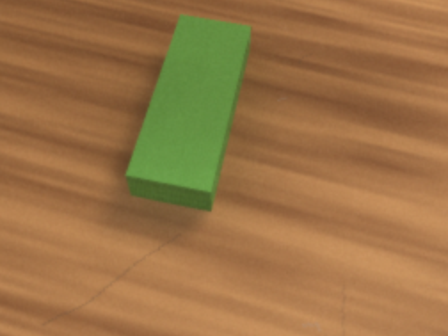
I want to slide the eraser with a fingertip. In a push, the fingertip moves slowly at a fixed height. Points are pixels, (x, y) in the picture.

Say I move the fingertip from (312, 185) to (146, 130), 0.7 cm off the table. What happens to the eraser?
It slides, and turns clockwise by about 60° (seen from above).
